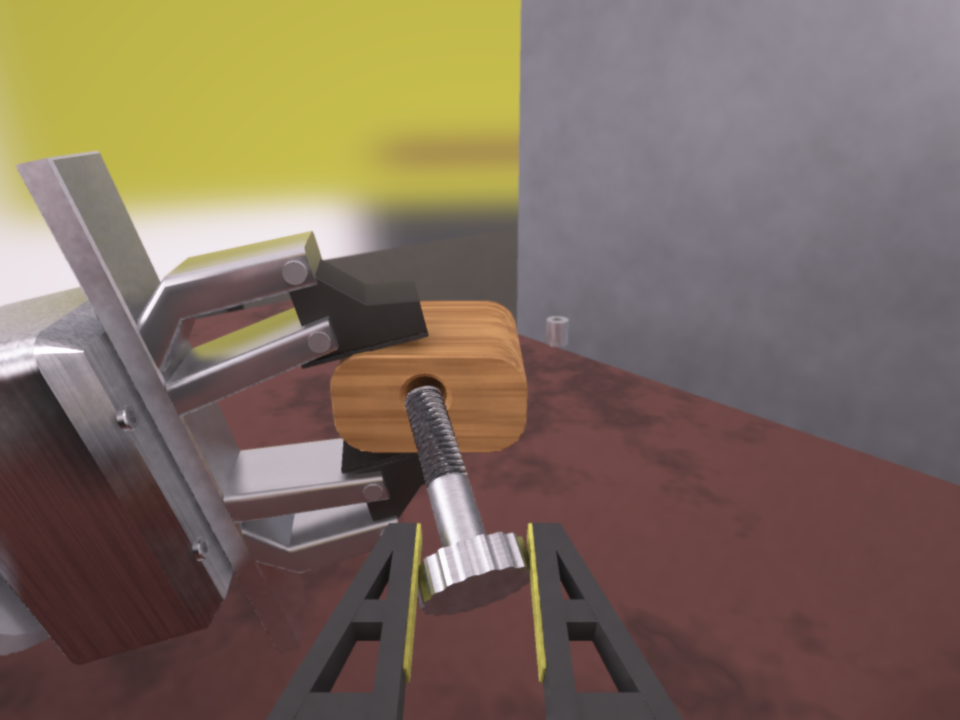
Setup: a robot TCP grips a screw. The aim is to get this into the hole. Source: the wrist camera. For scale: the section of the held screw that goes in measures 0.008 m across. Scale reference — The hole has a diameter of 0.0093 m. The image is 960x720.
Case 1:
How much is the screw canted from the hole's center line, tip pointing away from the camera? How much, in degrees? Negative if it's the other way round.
-24.1
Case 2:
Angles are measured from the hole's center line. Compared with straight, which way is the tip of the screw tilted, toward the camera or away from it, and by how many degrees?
Toward the camera, 24.1°
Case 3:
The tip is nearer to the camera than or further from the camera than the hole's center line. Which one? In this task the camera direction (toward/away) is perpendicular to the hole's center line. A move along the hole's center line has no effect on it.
Nearer
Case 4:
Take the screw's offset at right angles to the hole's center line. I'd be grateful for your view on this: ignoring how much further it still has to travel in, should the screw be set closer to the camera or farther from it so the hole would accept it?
farther
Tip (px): [422, 397]
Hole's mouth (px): [425, 397]
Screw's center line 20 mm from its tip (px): [448, 484]
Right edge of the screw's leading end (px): [441, 394]
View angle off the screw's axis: 55.4°
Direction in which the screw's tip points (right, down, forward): [-0.28, -0.75, 0.60]
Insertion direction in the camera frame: [0.00, -0.41, 0.91]
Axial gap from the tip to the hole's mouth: 8 mm
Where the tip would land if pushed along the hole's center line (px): [426, 379]
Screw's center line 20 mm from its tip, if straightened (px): [412, 452]
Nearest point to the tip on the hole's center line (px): [422, 415]
